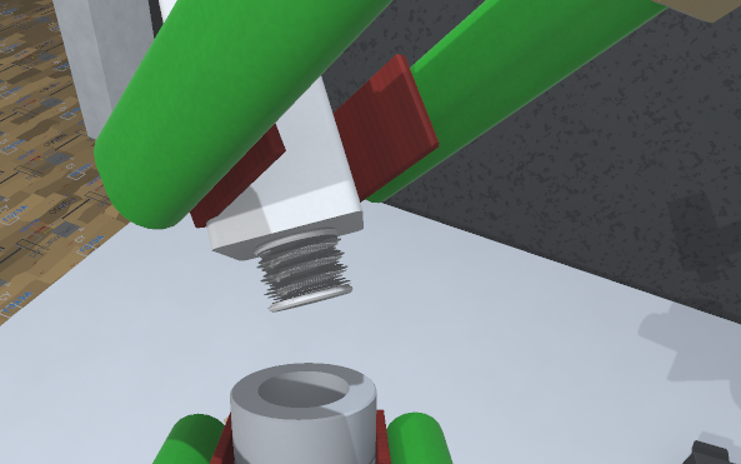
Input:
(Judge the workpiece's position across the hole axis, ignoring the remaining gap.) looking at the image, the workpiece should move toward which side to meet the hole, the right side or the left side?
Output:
the left side
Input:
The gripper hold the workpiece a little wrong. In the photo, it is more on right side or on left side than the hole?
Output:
Right side
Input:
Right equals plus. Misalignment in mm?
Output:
1.9 mm
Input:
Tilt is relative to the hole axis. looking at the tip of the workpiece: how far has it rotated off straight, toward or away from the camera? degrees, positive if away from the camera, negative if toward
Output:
-17°
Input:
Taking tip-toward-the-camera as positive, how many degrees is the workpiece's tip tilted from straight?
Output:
17 degrees
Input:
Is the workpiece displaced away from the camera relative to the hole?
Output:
No
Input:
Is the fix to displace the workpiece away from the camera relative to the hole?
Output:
Yes
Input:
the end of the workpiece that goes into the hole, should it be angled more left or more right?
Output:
left
